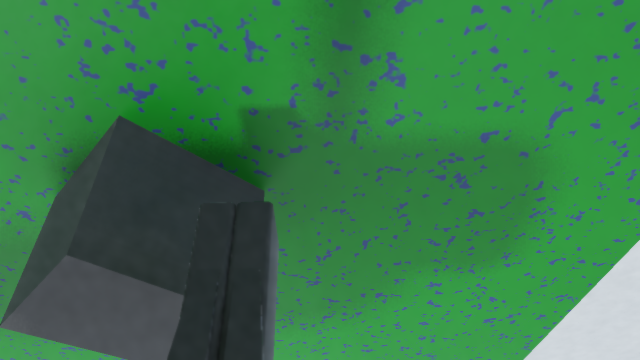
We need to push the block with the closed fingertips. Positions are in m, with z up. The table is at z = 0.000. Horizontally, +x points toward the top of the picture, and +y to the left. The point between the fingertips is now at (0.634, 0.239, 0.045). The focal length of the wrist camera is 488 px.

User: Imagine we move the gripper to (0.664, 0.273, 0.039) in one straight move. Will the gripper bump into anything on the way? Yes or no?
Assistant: No

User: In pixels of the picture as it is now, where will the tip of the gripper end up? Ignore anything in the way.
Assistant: (47, 110)

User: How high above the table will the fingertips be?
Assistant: 0.039 m

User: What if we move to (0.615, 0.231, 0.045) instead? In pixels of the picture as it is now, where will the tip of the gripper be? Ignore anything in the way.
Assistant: (280, 267)

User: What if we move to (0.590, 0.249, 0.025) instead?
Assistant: (232, 255)

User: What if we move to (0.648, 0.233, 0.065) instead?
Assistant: (256, 273)

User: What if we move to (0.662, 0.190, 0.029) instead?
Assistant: (463, 82)

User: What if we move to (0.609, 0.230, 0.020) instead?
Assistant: (286, 206)

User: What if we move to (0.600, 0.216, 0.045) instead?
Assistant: (334, 292)

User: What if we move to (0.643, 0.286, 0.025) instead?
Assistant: (49, 140)
